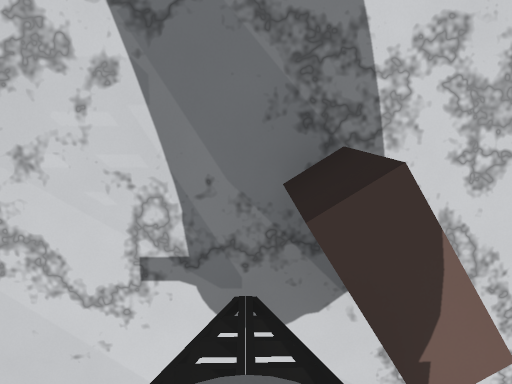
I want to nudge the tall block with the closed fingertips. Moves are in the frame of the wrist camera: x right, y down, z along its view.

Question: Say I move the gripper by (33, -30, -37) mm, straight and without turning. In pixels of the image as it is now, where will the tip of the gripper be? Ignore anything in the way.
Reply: (344, 242)

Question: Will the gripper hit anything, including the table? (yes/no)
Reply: yes
